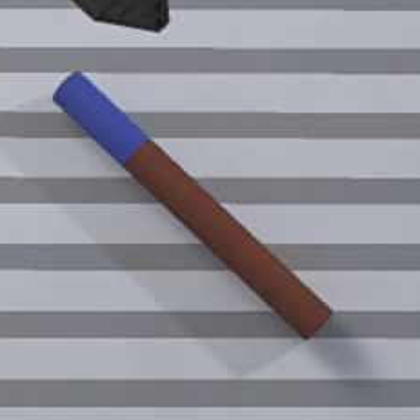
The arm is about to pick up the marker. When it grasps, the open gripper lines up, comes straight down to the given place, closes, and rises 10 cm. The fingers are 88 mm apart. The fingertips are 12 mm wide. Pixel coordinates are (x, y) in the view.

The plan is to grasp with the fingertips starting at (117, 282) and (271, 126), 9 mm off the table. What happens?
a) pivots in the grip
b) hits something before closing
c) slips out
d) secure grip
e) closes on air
d
